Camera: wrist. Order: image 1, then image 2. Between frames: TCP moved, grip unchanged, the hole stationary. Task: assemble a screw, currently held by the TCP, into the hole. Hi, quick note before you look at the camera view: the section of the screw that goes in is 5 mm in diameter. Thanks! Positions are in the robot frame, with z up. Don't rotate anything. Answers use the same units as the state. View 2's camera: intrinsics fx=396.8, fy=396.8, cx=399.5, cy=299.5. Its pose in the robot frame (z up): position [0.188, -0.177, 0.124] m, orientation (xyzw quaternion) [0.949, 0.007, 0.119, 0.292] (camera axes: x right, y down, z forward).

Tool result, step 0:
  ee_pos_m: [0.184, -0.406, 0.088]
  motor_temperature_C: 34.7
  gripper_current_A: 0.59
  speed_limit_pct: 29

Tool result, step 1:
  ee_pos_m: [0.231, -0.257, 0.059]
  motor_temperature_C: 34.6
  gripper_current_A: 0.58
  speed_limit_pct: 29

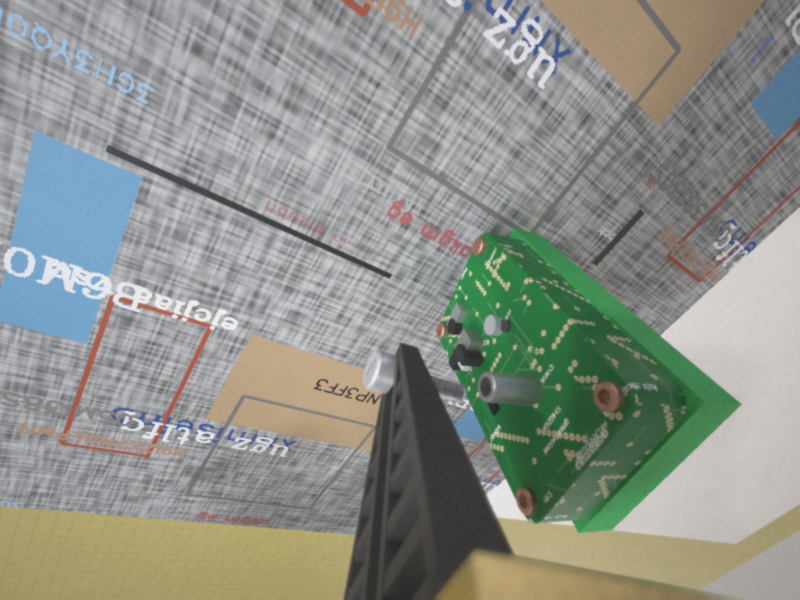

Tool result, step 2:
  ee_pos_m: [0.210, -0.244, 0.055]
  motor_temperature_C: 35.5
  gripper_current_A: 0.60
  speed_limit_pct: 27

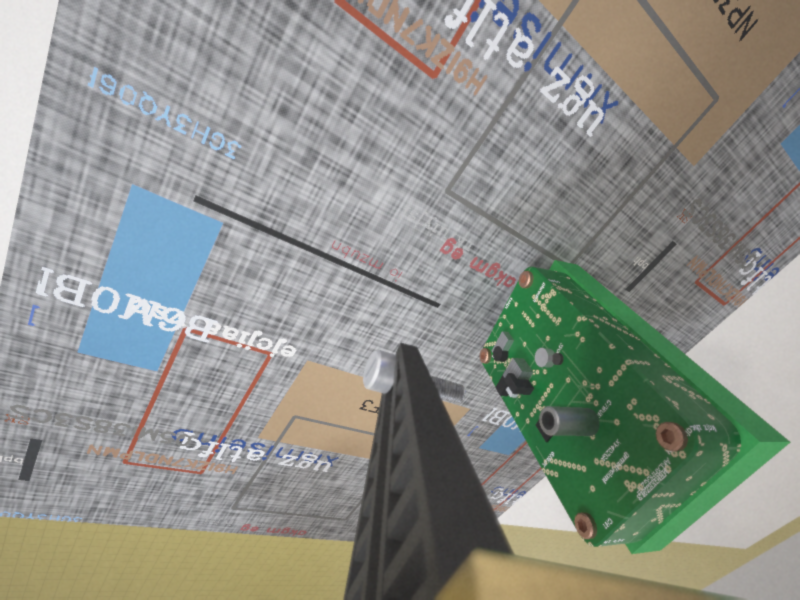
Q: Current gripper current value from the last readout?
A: 0.60 A

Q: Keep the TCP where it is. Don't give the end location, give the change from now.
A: [0.000, 0.000, 0.000]
